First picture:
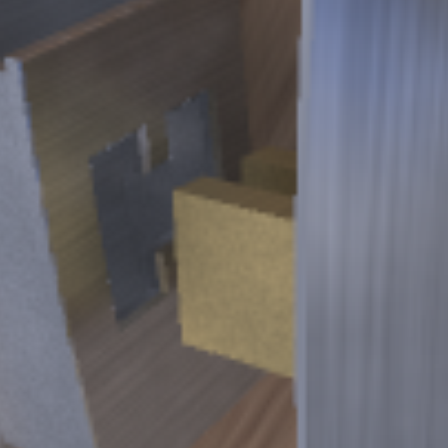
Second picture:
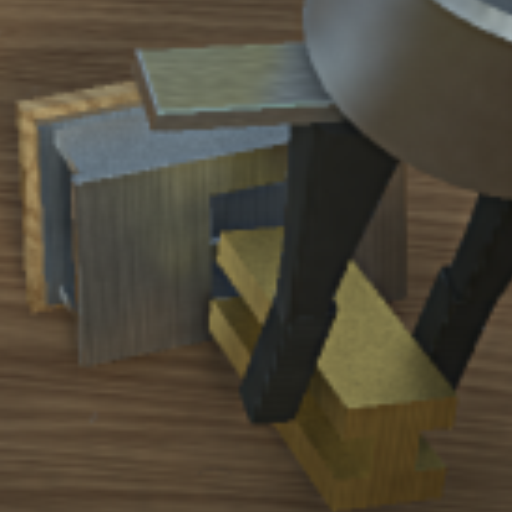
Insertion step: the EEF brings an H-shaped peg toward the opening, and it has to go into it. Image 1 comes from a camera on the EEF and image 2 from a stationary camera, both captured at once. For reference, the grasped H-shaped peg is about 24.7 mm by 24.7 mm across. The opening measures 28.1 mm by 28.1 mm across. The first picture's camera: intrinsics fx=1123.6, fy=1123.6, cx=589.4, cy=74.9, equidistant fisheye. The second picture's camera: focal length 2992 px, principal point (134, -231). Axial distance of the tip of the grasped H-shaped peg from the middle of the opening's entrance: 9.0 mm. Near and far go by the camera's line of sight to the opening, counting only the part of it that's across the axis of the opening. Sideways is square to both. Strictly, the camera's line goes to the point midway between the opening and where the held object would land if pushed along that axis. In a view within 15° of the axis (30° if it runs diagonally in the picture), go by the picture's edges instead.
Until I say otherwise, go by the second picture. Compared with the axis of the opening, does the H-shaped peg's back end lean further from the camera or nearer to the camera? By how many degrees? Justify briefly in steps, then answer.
If it were straight, the H-shaped peg would be seen about 37° from end-on
It's seen about 39° from end-on
Its back end leans 39 - 37 = 2° further from the camera, so its leading end points nearer to the camera
Answer: Further, 2°
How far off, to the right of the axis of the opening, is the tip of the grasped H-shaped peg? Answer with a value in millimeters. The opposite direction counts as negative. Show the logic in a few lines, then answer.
Leading end at (265, 275), opening at (272, 240)
Gap along the axis ≈ 9.0 mm
Pushed straight in, it lands at (251, 255)
Its miss has a component of 26.1 px to the left
Scale that way ≈ 4.4 px/mm
Offset = 26.1 / 4.4 = 5.9 mm
Answer: -5.9
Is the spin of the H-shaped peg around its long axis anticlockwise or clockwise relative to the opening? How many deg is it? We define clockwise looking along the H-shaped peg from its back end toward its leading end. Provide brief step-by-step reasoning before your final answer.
Across its leading end, its midline runs from (214, 280) to (316, 270)
Matched to the opening, that would run from (214, 286) to (316, 264)
So it's rolled about 8° clockwise
Answer: Clockwise, 8°
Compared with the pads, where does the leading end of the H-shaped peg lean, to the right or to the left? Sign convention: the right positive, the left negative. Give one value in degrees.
-2
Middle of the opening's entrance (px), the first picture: (166, 206)
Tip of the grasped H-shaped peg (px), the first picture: (225, 241)
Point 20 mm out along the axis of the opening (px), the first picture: (269, 237)
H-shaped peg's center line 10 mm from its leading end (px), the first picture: (278, 255)
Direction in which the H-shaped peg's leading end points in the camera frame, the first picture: [-0.94, -0.15, 0.30]
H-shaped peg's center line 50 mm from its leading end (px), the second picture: (353, 396)
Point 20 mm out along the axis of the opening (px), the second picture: (305, 284)
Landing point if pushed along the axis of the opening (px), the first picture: (181, 228)
